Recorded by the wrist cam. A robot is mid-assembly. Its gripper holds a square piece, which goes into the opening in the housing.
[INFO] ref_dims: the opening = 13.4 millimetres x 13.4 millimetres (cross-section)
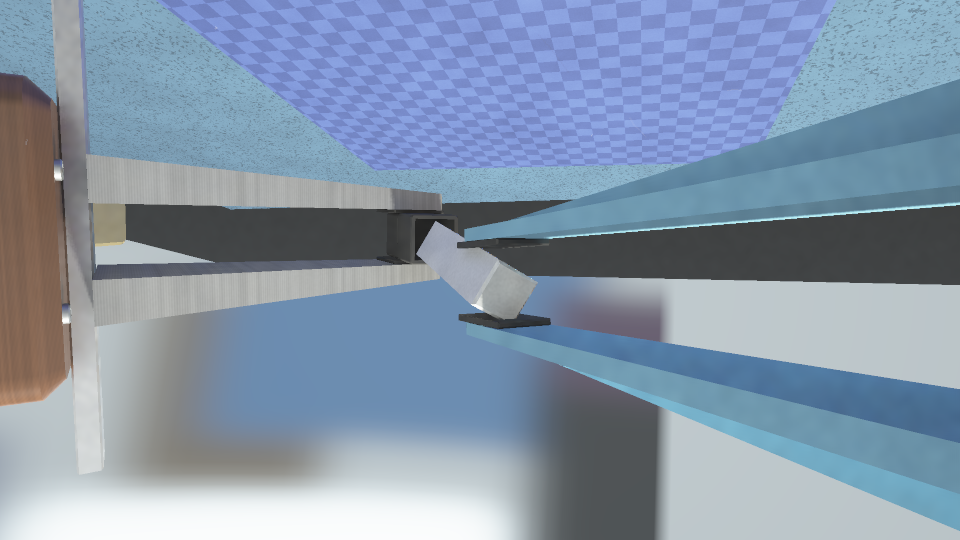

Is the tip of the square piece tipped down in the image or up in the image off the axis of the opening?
Up

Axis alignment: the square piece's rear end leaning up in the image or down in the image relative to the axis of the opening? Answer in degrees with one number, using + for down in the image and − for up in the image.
8

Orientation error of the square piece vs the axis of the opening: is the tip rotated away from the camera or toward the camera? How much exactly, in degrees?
1 deg away

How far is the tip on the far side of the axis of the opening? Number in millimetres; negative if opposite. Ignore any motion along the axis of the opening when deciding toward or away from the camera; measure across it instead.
-0.5

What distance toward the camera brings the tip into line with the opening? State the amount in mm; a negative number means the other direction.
-0.5

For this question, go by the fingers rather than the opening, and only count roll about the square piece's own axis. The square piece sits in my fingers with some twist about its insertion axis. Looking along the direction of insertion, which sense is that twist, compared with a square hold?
Clockwise

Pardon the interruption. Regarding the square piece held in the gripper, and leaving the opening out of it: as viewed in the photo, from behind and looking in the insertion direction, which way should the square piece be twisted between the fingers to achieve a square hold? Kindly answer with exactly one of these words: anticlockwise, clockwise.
anticlockwise

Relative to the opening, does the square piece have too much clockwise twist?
Yes.

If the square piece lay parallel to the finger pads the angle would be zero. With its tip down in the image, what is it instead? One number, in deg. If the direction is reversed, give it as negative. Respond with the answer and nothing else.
-14

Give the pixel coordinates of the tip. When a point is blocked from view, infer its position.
(441, 246)

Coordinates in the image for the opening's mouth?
(434, 239)

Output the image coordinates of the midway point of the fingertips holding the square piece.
(481, 280)

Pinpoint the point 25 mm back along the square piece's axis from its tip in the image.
(466, 264)

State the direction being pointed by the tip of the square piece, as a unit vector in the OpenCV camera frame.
[-0.34, -0.24, 0.91]

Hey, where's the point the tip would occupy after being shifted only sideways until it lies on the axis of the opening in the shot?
(443, 241)

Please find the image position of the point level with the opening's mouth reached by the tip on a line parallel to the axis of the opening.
(432, 244)
